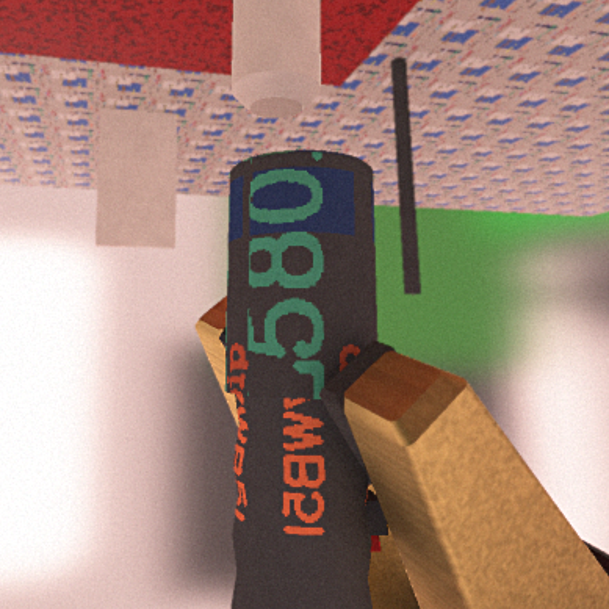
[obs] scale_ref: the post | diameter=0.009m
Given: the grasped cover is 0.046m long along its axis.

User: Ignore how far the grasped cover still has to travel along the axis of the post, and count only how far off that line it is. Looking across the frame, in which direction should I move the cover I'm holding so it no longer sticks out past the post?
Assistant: To the left.

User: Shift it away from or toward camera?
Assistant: Away
